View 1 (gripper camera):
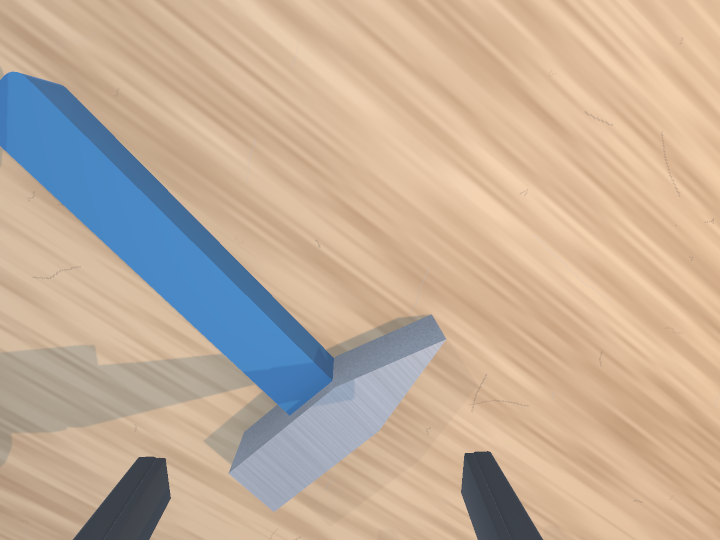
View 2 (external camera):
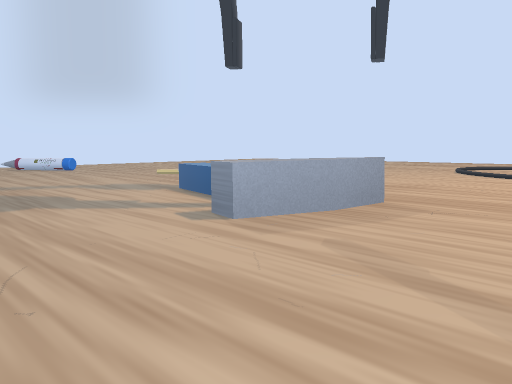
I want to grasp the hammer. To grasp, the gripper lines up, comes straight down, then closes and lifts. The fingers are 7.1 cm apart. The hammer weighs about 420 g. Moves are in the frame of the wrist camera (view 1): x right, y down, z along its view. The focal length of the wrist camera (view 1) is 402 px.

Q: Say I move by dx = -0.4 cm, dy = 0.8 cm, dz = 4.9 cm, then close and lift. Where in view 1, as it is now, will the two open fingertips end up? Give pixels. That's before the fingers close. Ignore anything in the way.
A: (222, 429) and (418, 426)

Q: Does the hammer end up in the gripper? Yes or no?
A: No
